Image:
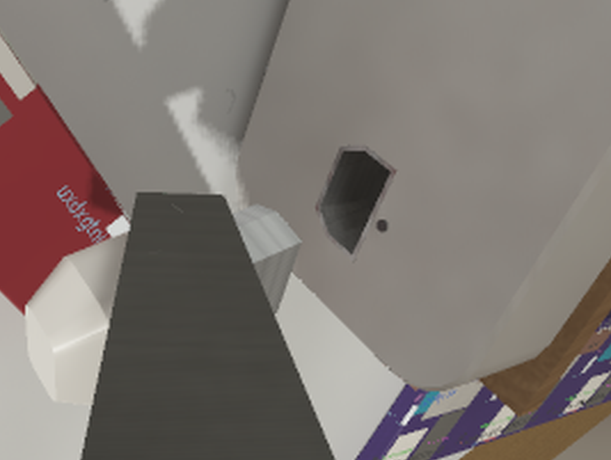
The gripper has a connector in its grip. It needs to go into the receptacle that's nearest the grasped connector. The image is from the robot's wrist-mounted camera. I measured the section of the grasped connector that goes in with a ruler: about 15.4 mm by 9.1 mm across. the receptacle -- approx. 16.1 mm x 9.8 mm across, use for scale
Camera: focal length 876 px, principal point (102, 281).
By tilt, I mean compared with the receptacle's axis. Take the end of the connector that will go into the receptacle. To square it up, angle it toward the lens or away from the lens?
Away from the lens
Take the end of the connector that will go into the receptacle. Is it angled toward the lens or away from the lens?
Toward the lens
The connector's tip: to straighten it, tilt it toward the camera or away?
Away, by 10.3°.
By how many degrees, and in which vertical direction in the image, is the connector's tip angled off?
10.2° up
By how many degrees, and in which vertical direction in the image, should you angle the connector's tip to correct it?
10.2° down
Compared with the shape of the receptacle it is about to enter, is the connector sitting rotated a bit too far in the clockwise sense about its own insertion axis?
Yes
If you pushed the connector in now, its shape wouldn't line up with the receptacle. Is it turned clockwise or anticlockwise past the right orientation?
It's turned clockwise past it.
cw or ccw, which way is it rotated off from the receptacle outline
cw
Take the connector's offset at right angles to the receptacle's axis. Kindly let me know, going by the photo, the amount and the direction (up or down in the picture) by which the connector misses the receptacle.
Down, 6 mm
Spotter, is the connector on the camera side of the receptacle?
Yes
